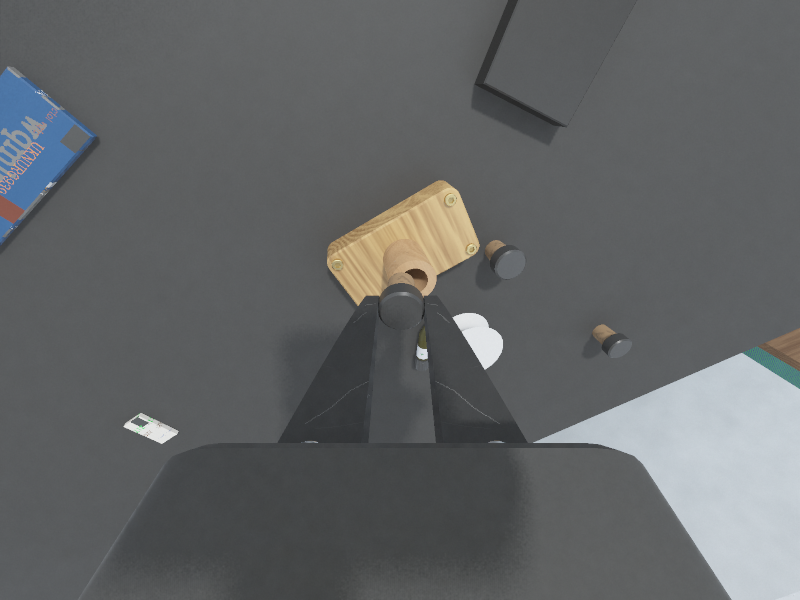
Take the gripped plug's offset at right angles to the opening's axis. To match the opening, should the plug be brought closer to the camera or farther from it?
Farther

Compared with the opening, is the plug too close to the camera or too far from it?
Too close

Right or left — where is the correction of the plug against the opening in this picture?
Right

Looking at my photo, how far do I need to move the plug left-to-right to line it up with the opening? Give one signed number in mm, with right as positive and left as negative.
+6 mm

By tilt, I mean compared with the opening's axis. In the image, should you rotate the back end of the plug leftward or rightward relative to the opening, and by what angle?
Rightward, 10°

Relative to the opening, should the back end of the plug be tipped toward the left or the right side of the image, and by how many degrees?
Toward the right side, 10 degrees

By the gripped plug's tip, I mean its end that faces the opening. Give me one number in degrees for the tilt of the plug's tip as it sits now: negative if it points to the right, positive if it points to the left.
-10°
